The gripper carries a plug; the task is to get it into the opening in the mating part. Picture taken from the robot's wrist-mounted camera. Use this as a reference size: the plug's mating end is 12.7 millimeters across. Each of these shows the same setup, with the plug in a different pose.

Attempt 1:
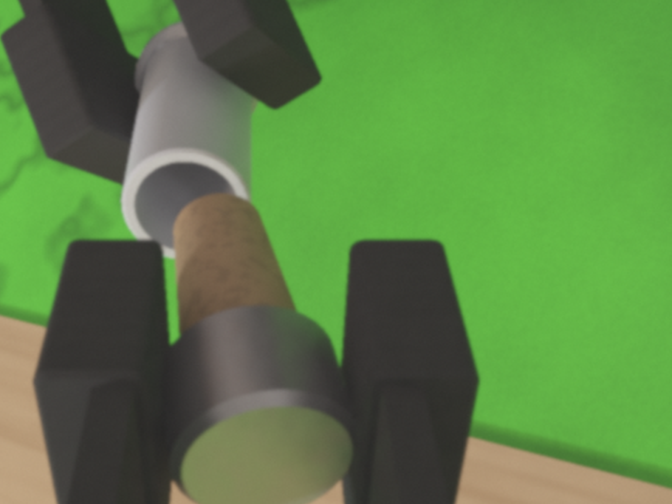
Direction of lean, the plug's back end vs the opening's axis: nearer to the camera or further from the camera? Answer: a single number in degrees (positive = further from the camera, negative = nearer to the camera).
4
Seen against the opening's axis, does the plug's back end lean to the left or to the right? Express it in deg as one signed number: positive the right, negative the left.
9
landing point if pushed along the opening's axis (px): [220, 182]

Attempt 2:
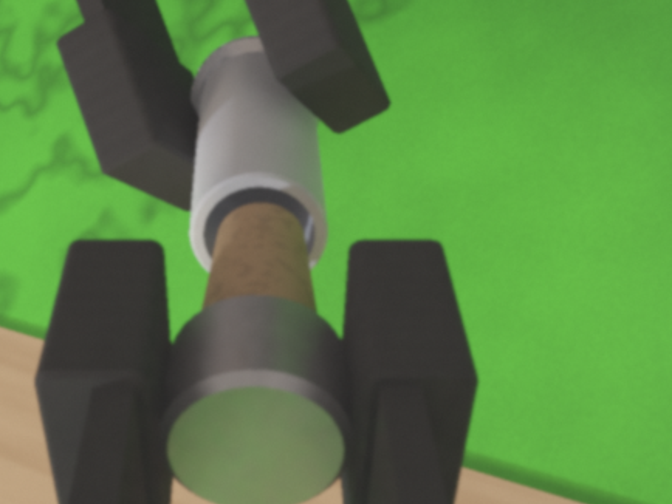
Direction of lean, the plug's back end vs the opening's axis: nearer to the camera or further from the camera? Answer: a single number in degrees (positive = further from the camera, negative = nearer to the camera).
0
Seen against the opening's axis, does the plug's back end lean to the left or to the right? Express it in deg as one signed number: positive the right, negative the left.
-1
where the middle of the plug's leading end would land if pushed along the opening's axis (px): [261, 236]
